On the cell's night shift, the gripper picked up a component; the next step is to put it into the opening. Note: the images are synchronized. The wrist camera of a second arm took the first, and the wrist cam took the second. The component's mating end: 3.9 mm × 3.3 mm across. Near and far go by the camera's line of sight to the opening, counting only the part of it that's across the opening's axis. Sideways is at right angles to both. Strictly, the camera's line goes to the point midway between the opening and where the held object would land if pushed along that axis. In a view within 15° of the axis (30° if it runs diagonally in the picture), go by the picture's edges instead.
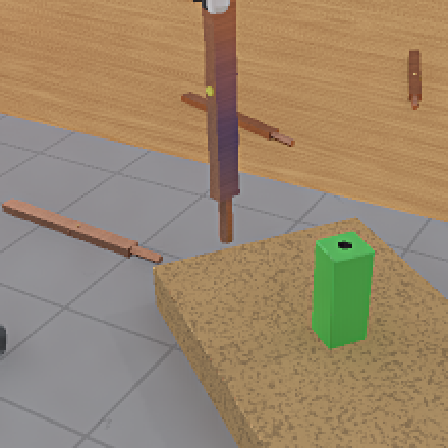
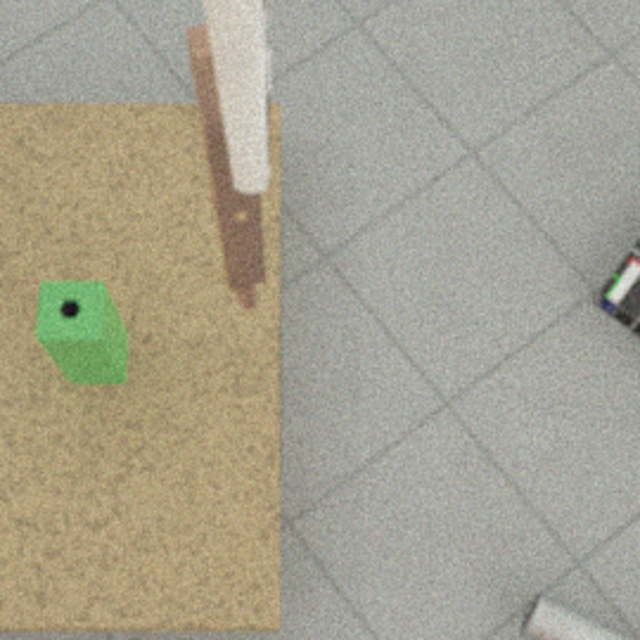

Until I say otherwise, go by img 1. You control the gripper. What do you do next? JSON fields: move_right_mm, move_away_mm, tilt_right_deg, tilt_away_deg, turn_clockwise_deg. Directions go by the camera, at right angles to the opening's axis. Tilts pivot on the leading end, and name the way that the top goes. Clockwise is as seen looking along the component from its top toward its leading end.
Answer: {"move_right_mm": 31.6, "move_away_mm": 13.5, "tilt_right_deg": 0, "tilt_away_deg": 0, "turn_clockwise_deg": 17}

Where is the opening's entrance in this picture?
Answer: (344, 245)

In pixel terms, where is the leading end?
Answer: (226, 240)

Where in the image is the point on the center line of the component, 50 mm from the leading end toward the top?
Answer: (220, 47)

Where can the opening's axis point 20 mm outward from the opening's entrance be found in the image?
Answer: (349, 180)

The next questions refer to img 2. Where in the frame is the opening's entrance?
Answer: (70, 309)

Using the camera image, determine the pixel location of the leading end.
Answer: (248, 302)

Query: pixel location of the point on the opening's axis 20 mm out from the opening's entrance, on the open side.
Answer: (46, 270)

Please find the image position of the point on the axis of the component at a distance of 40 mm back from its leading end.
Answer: (237, 207)

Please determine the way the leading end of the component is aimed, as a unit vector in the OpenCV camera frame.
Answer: [0.00, 0.27, 0.96]

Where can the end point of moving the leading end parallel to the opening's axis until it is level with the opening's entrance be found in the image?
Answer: (250, 319)

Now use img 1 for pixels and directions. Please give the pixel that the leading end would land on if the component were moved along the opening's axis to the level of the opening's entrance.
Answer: (227, 270)

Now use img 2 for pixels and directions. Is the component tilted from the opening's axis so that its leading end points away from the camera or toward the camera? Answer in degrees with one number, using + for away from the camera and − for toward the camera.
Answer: 0
